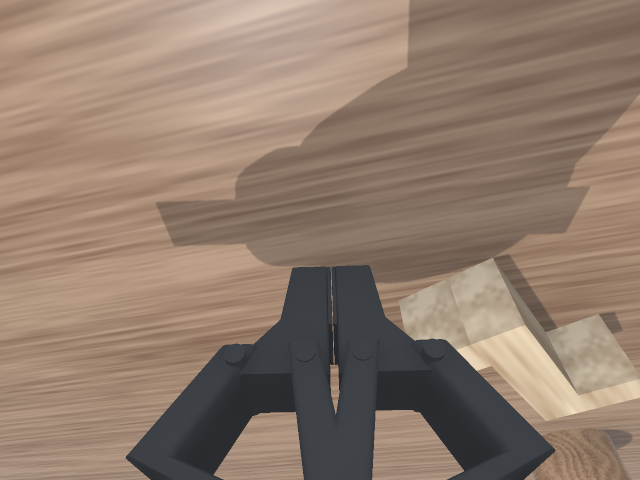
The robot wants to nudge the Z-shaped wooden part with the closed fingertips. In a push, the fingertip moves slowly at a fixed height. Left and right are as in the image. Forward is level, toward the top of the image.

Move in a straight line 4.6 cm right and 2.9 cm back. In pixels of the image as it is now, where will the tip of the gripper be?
(464, 344)

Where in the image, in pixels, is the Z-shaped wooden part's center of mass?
(521, 347)

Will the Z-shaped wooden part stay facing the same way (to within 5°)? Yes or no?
Yes

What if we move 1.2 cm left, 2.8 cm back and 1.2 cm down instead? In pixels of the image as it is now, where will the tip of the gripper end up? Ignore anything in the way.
(297, 312)

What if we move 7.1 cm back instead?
(328, 398)

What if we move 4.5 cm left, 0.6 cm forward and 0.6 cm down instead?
(175, 261)

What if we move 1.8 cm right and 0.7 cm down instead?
(391, 270)
